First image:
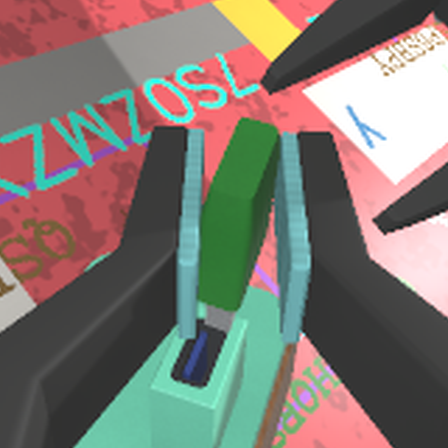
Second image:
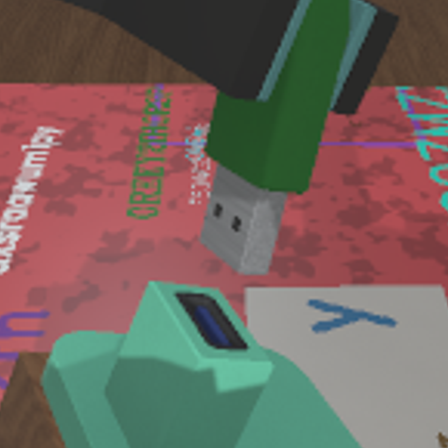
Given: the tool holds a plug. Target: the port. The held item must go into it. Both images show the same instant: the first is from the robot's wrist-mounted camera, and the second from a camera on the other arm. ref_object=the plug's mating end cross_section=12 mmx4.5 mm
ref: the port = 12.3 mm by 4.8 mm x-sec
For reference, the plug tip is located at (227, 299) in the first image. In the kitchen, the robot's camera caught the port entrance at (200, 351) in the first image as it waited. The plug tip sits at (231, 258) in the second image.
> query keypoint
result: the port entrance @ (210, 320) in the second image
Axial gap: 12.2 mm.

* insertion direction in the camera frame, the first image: [-0.02, 0.79, 0.61]
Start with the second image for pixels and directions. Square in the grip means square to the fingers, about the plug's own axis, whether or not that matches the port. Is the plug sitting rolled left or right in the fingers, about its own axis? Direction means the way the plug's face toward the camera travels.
left
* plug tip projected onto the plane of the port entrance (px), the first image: (225, 341)
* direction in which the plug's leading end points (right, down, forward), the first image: [-0.04, 0.66, 0.75]
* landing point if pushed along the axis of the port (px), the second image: (198, 332)
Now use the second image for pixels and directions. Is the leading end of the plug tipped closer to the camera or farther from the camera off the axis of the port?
closer
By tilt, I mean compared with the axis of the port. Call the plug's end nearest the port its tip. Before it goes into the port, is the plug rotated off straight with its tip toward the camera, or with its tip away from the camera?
It's rotated with its tip toward the camera.
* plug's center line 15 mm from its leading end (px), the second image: (258, 151)
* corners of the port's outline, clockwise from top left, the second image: (180, 295), (208, 298), (242, 346), (213, 344)
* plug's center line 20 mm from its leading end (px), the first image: (235, 235)
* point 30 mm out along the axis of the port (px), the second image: (293, 135)
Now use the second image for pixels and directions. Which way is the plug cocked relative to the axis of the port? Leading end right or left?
right
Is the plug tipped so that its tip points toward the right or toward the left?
Its tip points toward the right.
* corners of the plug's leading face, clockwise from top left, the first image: (226, 267), (249, 274), (229, 333), (204, 324)
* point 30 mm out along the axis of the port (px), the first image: (203, 236)
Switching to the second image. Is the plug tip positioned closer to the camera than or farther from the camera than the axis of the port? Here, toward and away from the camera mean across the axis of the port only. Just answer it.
closer
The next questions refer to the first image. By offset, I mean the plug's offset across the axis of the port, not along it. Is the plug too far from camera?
Yes
